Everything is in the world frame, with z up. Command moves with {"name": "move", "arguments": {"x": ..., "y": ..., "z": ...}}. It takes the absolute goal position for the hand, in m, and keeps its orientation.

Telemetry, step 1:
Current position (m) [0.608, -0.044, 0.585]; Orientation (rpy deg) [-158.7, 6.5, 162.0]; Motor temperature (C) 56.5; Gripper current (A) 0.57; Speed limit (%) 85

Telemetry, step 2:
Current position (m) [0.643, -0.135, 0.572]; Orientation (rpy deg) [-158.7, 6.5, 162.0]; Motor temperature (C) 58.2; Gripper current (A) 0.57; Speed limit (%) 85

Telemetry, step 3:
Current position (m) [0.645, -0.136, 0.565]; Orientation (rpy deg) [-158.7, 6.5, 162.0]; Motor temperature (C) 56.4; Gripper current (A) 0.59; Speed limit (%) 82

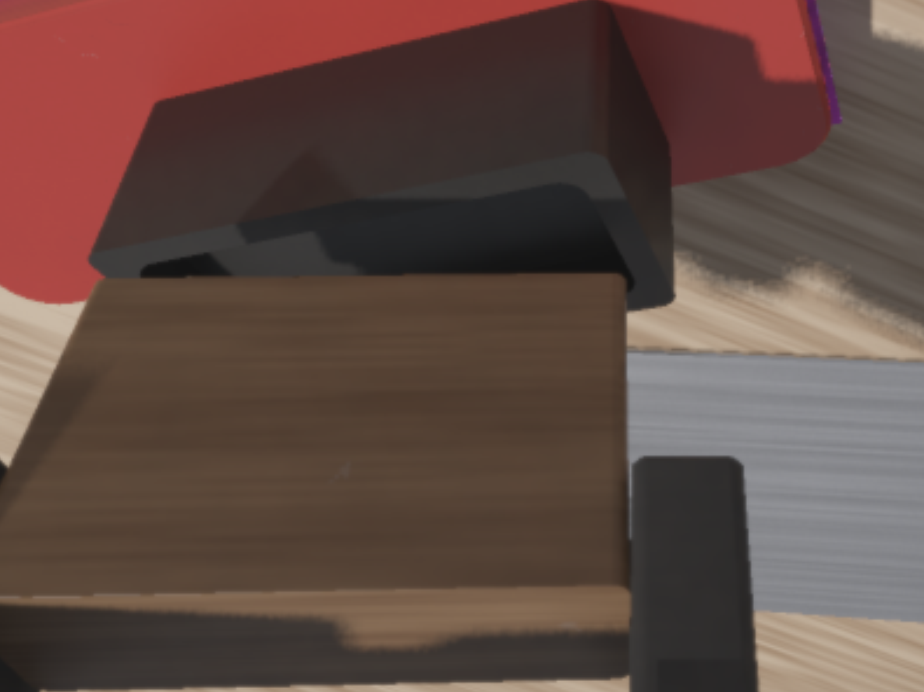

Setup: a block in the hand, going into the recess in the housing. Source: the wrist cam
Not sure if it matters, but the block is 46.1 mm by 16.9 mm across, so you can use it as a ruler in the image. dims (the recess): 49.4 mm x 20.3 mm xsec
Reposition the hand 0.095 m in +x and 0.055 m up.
{"name": "move", "arguments": {"x": 0.740, "y": -0.136, "z": 0.620}}
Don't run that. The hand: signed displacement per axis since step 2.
[0.002, -0.001, -0.007]
